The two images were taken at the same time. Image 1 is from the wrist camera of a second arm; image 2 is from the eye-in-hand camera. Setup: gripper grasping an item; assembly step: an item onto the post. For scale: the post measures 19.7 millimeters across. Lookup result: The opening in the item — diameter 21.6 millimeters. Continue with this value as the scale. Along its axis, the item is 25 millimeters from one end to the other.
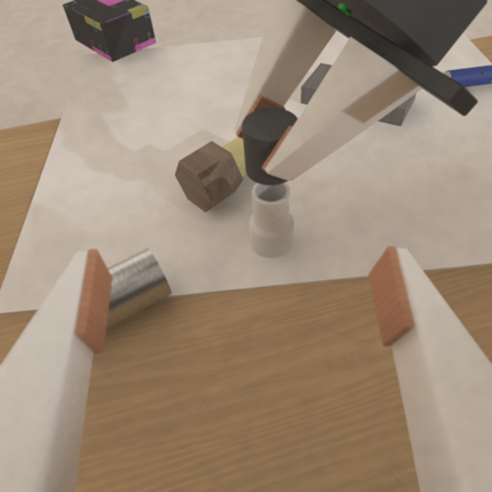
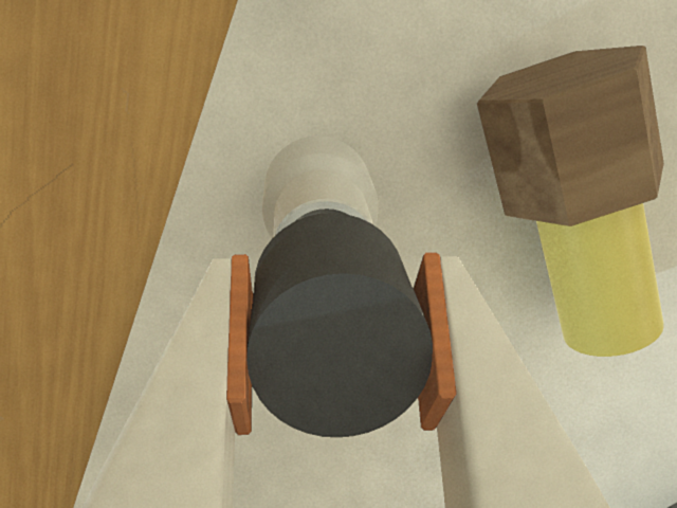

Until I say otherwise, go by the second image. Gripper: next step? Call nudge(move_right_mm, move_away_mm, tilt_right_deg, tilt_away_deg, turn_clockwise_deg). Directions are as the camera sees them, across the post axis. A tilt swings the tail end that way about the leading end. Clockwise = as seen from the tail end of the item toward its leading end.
nudge(0.1, -0.4, 0, 0, 0)
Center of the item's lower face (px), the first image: (271, 168)
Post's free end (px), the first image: (270, 190)
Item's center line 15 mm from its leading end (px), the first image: (270, 142)
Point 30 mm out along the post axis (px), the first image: (269, 142)
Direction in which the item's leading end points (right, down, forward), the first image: [0.06, 0.64, 0.77]
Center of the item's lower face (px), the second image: (329, 283)
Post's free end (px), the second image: (325, 250)
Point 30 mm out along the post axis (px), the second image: (335, 324)
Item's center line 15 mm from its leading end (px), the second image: (335, 324)
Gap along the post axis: 14.4 mm
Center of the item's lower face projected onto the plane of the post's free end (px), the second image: (325, 252)
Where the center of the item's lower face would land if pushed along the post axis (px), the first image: (271, 190)
